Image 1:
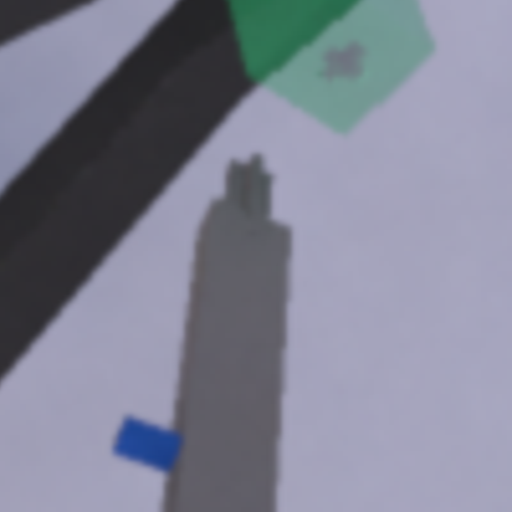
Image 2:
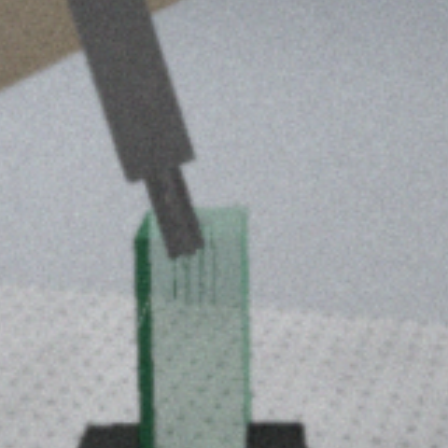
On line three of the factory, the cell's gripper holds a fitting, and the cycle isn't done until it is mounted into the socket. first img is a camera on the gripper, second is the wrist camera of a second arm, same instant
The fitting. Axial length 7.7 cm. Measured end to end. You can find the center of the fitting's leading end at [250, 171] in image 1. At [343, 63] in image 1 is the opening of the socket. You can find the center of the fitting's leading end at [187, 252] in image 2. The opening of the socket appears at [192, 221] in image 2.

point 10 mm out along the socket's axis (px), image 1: [370, 147]
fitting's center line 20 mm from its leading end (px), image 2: [122, 49]
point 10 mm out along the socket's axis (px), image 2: [190, 126]
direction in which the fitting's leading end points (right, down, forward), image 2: [0.29, 0.95, 0.10]
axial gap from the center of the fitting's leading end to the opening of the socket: 1 mm
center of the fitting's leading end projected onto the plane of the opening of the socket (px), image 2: [187, 259]
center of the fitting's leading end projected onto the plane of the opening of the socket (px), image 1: [248, 165]
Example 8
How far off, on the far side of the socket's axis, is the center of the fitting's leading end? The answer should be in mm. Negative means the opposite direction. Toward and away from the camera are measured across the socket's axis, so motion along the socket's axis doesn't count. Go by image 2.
-12
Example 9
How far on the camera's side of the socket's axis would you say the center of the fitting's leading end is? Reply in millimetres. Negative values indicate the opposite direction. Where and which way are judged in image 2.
12
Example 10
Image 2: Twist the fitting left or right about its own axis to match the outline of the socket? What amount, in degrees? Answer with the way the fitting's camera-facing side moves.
Unclear from this view: somewhere between 35 degrees left and 6 degrees left. I'd look again from closer, or from another side.
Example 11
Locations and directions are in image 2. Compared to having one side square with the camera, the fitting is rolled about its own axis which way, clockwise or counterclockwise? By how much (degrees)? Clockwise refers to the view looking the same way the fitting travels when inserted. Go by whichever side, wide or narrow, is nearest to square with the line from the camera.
Unclear from this view: somewhere between 17 degrees clockwise and 17 degrees counterclockwise. I'd look again from closer, or from another side.
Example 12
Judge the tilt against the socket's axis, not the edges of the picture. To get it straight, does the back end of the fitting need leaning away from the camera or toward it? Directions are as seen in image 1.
Away from the camera
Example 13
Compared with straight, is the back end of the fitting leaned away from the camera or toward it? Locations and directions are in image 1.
Toward the camera
